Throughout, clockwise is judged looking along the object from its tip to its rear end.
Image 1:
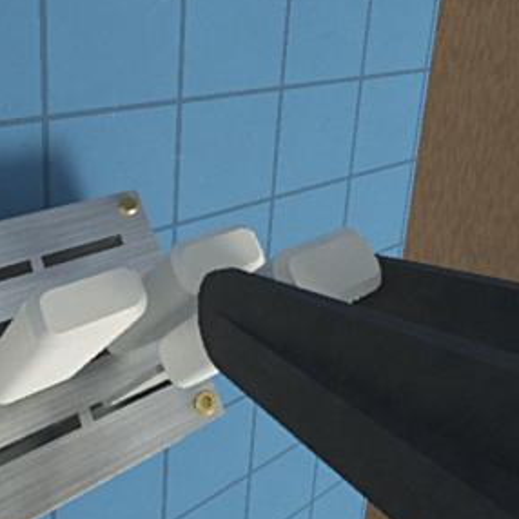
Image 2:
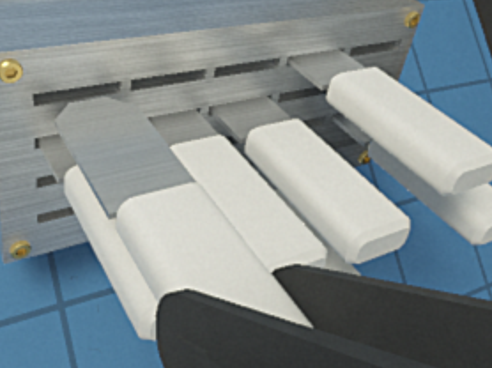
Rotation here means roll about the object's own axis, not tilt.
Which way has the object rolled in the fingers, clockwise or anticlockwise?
clockwise
